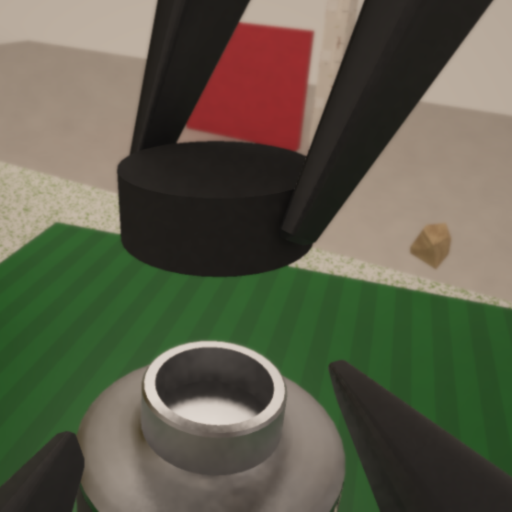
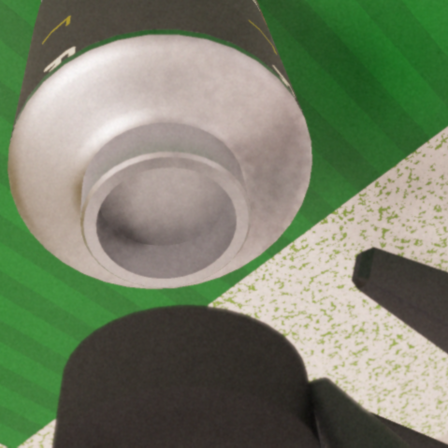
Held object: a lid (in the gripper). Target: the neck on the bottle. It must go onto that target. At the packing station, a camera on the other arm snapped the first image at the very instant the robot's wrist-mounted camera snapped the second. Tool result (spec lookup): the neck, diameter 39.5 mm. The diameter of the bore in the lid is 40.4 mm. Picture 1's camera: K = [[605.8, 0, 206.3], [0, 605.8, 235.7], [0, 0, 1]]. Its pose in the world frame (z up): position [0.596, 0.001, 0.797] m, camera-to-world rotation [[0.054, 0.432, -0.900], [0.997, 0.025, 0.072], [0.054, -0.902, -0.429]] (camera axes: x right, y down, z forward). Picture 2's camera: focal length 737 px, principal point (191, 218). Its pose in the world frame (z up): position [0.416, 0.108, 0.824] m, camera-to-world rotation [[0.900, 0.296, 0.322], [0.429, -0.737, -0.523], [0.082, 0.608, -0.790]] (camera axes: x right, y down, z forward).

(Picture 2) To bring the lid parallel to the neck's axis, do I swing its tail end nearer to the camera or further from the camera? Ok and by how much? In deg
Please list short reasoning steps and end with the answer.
Leading end at (185, 389)
10 mm back along its center line: (185, 436)
If it were straight, that would be at (189, 435)
The difference has a component of 0.7 px further from the camera
At about 3.53 px/mm, that's 0.7 / 3.53 = 0.2 mm
Its tail end leans asin(0.2 / 10) = 1° that way, so its leading end points nearer to the camera
So: Nearer, 1°

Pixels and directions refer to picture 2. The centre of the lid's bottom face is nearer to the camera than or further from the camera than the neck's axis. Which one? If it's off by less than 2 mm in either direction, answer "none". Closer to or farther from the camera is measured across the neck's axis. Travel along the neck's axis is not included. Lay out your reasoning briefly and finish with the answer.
Picture 2: leading end at (185, 389), neck at (166, 226)
Picture 1: leading end at (217, 234), neck at (214, 382)
Let g be the gap along the axis, d the offset away from picture 2's camera, and s the offset to the right in picture 2
s ≈ 0.6 mm
In picture 2 it looks 30.2 mm out along the axis: 0.62 g + 0.79 d = 30.2
In picture 1 it looks 33.8 mm out along the axis: 0.78 g - 0.36 d - 0.51 s = 33.8
Solving: g = 45.1 mm, d = 2.9 mm
So: Further

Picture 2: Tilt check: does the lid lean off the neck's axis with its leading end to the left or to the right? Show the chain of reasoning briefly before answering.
Leading end at (185, 389)
10 mm back along its center line: (185, 436)
If it were straight, that would be at (189, 435)
The difference has a component of 3.8 px to the left
At about 5.78 px/mm, that's 3.8 / 5.78 = 0.7 mm
Its tail end leans asin(0.7 / 10) = 4° that way, so its leading end points to the right
So: Right
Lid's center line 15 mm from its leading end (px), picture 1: (217, 173)
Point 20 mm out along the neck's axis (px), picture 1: (219, 320)
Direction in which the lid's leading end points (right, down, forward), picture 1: [0.00, 0.92, 0.39]
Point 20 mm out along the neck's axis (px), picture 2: (172, 285)
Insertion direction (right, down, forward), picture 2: [-0.08, -0.61, 0.79]
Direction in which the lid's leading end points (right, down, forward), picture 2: [-0.02, -0.63, 0.78]
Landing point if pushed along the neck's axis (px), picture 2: (170, 235)
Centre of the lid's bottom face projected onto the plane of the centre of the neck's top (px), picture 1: (206, 386)

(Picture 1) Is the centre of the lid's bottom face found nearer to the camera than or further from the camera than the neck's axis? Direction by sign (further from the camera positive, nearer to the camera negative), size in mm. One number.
-2.1

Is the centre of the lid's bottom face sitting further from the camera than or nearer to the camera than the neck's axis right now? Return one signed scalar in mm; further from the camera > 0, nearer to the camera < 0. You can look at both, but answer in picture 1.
-2.1

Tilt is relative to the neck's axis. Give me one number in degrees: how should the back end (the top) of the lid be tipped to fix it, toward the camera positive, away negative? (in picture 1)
+2°

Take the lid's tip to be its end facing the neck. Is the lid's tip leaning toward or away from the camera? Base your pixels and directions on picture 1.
It's leaning toward the camera.
